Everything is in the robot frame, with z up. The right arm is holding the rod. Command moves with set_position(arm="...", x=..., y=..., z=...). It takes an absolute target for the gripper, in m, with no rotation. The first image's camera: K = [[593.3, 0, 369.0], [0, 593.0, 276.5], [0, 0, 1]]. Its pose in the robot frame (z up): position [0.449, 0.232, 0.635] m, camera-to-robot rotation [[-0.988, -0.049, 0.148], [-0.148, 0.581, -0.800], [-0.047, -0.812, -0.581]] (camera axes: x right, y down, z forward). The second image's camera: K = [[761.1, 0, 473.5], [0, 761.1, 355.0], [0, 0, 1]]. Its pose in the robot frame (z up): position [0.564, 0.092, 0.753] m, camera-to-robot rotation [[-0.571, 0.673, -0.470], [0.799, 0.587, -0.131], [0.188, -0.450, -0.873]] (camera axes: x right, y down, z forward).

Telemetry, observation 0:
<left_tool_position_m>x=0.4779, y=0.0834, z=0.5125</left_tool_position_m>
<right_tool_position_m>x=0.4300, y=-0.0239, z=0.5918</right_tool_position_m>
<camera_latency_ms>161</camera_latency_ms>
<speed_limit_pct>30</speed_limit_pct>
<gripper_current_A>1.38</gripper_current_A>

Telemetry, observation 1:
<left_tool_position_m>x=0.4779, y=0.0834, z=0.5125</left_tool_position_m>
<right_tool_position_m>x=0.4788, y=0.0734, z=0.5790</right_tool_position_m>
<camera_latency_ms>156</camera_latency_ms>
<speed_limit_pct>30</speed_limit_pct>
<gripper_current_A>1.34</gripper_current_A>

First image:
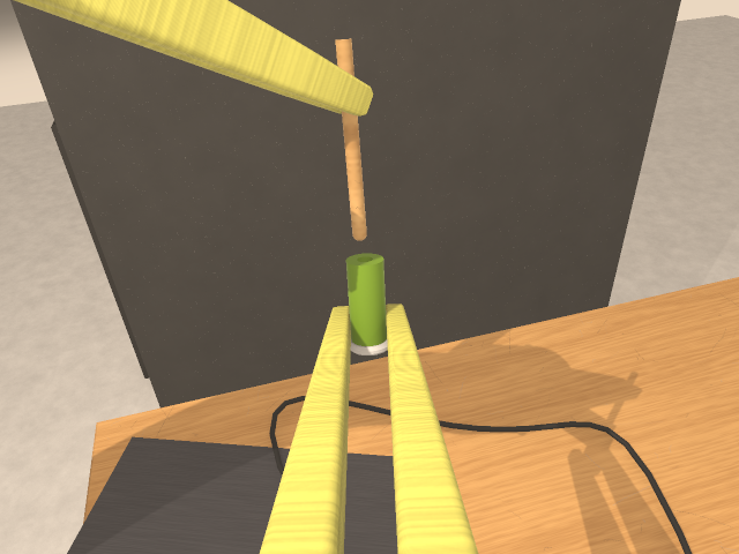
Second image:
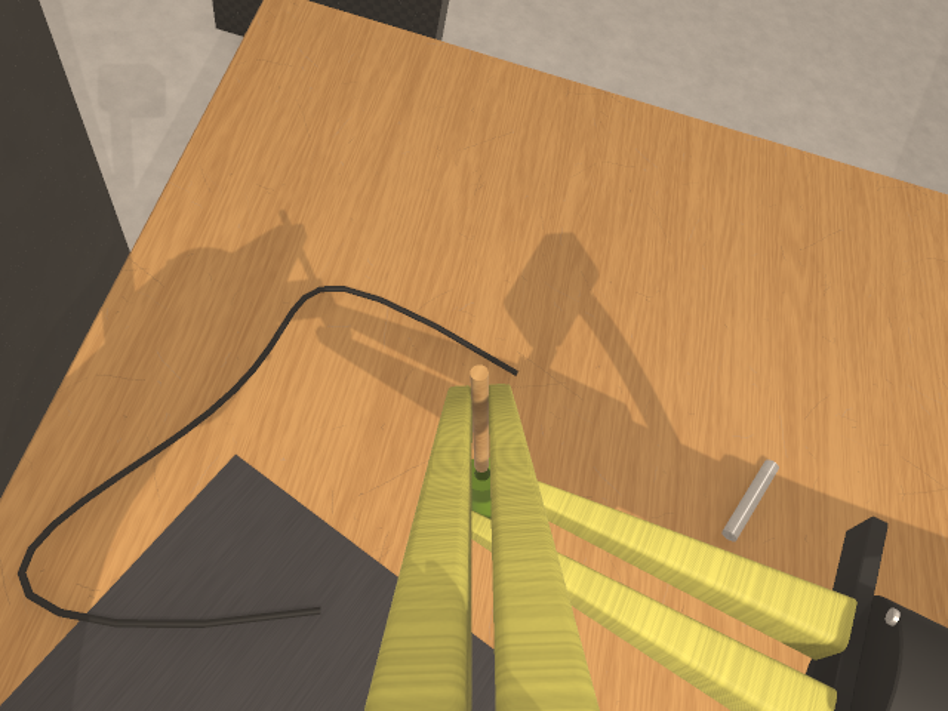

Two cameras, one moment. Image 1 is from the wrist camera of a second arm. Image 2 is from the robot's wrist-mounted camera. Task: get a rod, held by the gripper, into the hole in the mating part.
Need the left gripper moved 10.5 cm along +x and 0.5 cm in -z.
set_position(arm="left", x=0.5829, y=0.0834, z=0.5075)
